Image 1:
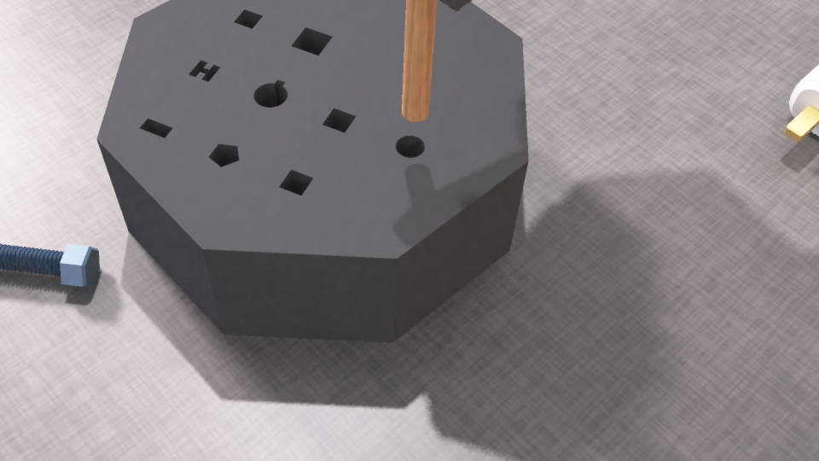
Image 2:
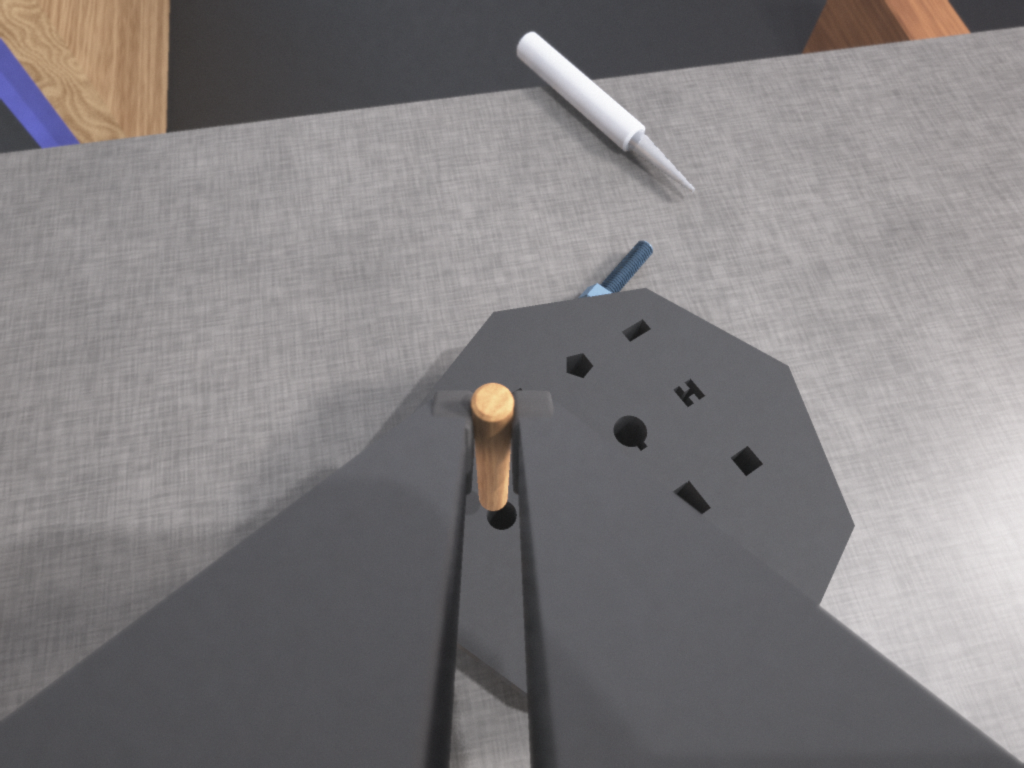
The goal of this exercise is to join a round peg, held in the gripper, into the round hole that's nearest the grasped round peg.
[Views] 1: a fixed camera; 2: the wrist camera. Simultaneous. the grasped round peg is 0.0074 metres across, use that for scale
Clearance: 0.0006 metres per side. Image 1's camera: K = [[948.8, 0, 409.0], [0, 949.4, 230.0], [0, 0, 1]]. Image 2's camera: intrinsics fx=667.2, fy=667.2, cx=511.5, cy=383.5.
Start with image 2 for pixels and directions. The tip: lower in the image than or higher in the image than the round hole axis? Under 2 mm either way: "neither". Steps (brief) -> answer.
Tip at (493, 497), round hole at (501, 514)
Gap along the axis ≈ 16.1 mm
Pushed straight in, it lands at (493, 513)
Its miss has a component of 1.9 px up in the image
Scale that way ≈ 3.49 px/mm
Offset = 1.9 / 3.49 = 0.5 mm
So: neither
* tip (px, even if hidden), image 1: (415, 114)
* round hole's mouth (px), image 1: (410, 146)
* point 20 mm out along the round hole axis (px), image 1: (412, 98)
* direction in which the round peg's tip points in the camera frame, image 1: [-0.03, 0.59, 0.81]
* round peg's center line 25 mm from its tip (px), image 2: (493, 467)
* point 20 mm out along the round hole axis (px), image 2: (502, 495)
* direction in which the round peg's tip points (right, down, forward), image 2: [-0.02, 0.42, 0.91]
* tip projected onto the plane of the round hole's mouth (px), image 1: (412, 152)
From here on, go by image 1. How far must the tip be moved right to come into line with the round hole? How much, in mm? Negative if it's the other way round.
-0.9
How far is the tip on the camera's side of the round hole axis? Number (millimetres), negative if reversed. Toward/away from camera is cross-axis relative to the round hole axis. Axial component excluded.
2.3
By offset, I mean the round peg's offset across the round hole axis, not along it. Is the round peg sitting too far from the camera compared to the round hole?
No
